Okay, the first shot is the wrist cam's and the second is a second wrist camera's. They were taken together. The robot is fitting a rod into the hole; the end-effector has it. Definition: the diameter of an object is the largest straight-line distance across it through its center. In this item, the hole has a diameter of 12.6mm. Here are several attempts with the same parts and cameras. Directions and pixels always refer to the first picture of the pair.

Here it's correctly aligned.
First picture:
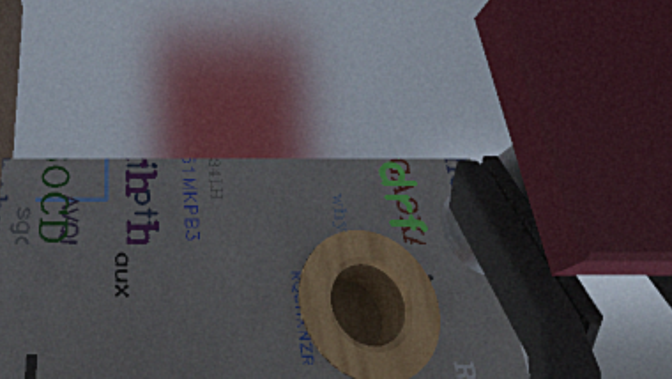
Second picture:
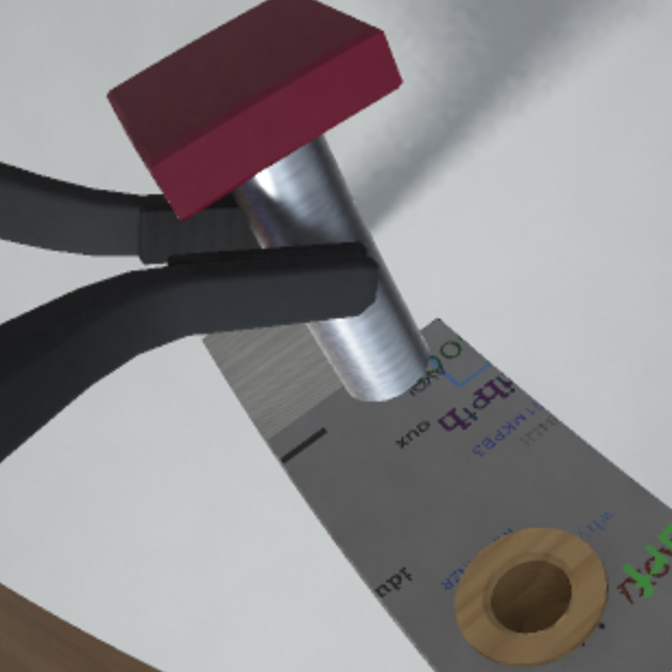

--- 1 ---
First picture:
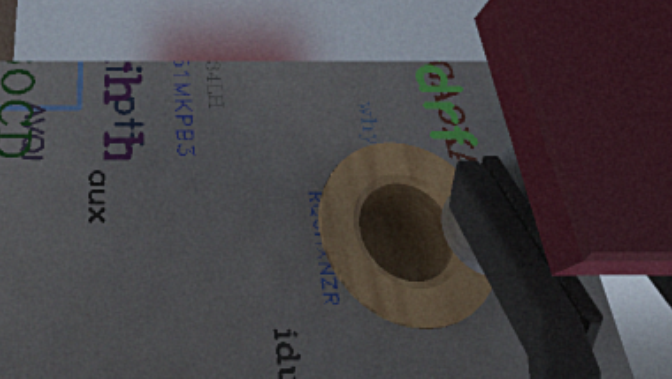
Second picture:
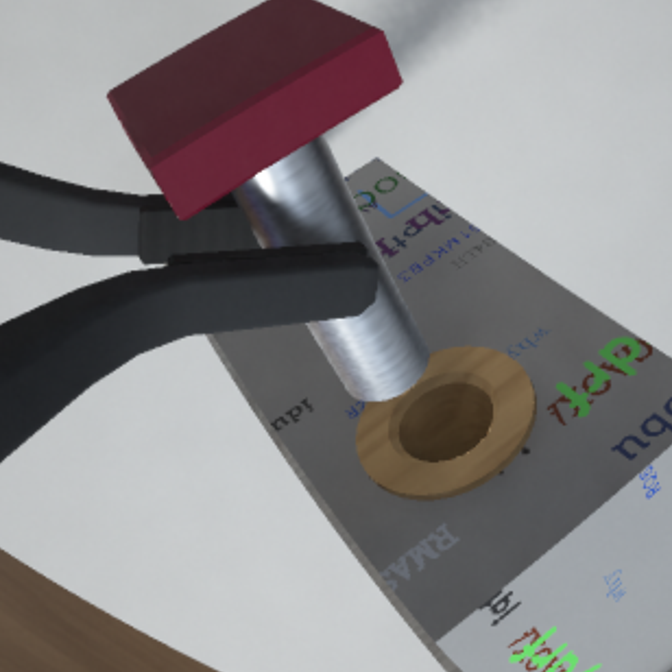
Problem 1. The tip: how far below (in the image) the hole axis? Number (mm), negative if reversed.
+3.5
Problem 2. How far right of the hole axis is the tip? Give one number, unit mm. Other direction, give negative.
+3.7
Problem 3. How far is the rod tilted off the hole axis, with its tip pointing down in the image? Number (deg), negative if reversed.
0
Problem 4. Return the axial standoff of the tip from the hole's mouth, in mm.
14.9 mm

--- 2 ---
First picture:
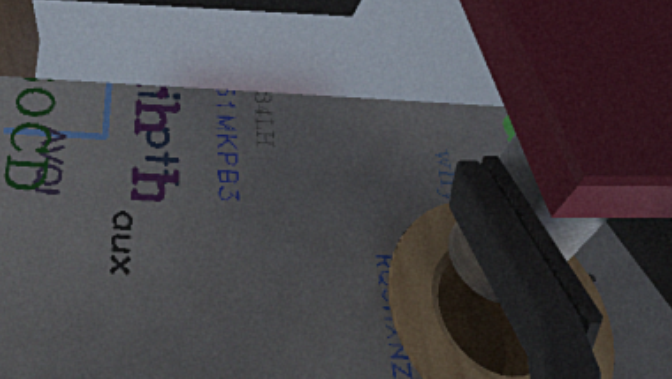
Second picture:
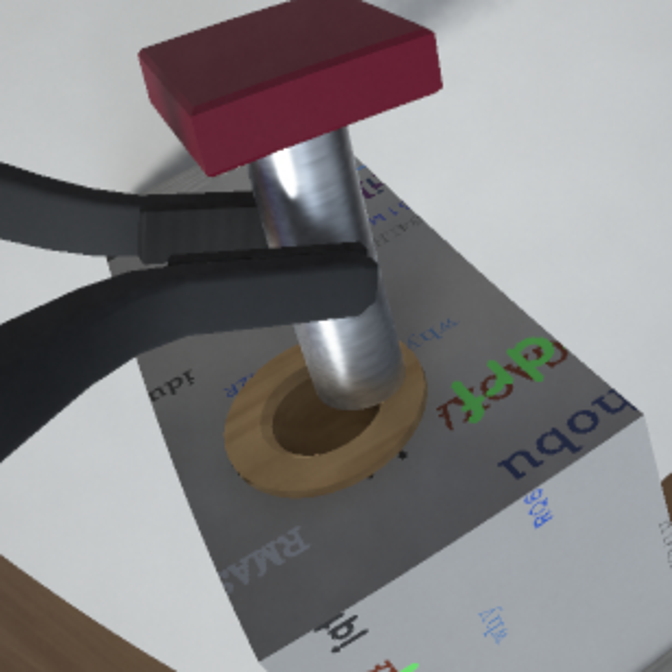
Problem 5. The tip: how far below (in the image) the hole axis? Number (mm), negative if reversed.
-5.1
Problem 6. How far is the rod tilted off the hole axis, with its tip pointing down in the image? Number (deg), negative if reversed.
+7
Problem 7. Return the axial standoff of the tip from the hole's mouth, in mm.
0.8 mm

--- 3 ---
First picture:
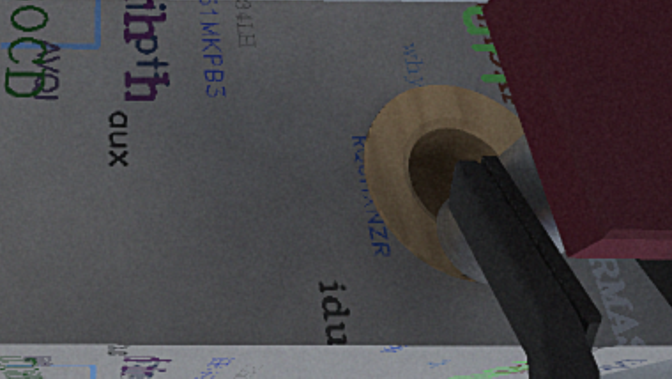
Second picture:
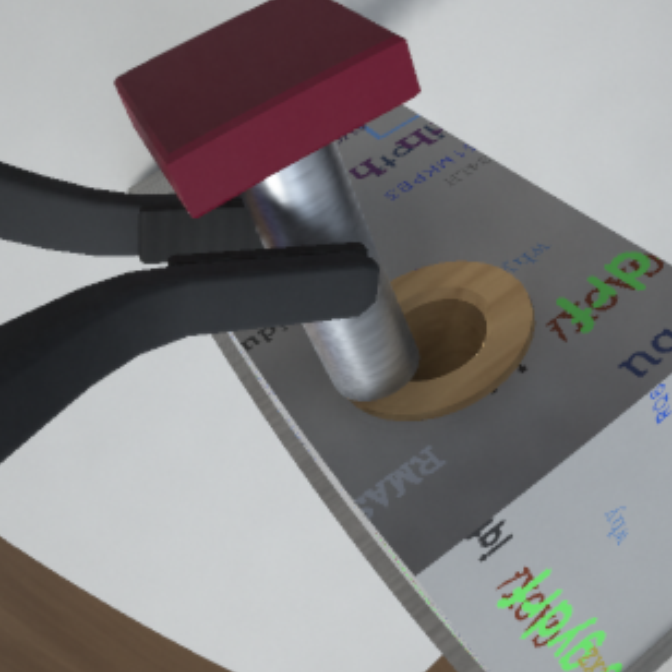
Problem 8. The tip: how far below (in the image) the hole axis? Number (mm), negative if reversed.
+7.2
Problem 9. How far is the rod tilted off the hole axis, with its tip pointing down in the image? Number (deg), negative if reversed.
+2
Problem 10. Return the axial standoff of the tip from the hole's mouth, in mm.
0.4 mm

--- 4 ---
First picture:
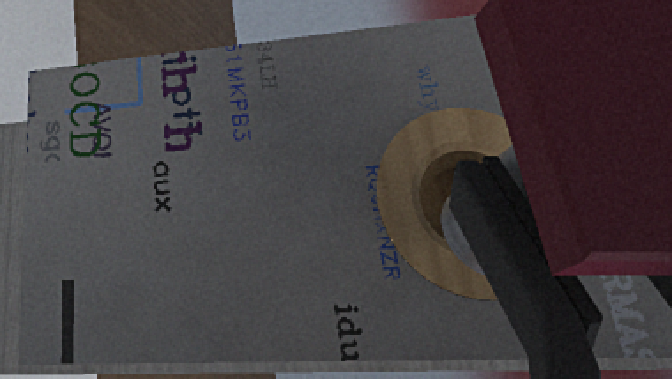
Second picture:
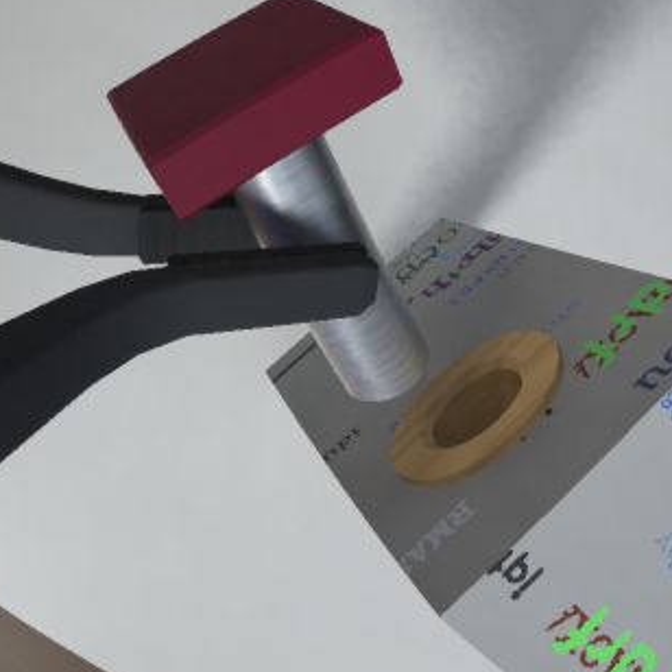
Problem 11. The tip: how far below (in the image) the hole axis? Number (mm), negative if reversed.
+4.7
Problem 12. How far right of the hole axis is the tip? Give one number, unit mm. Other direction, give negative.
+0.2
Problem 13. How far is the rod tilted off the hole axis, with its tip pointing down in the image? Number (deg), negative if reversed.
+7
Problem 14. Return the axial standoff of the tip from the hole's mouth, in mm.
10.1 mm

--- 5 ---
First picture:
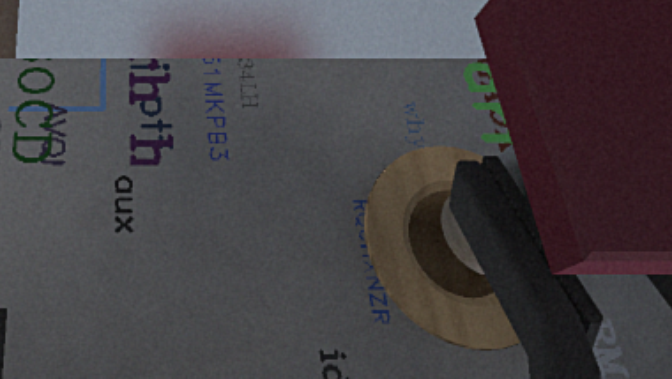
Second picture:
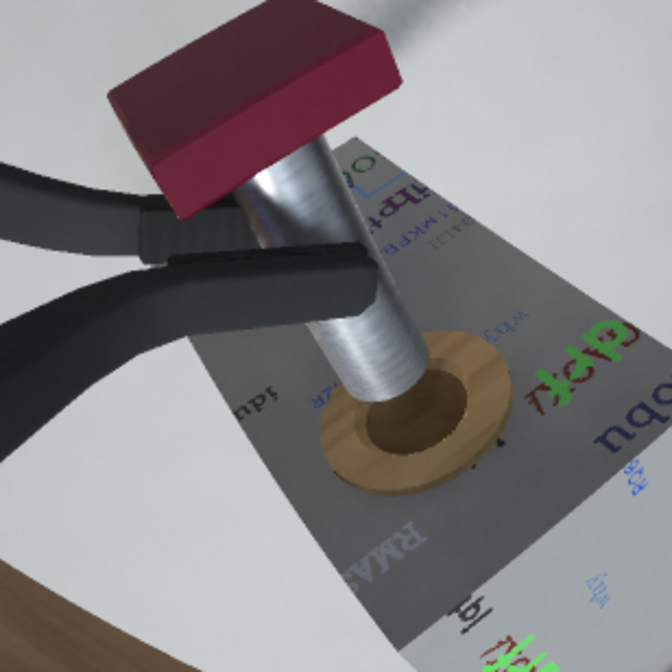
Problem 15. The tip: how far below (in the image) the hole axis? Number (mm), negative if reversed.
+0.4
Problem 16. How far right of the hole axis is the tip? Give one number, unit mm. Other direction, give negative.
+0.1
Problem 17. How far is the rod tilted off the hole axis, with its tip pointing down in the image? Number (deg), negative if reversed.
0
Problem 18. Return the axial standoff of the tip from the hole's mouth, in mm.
7.0 mm
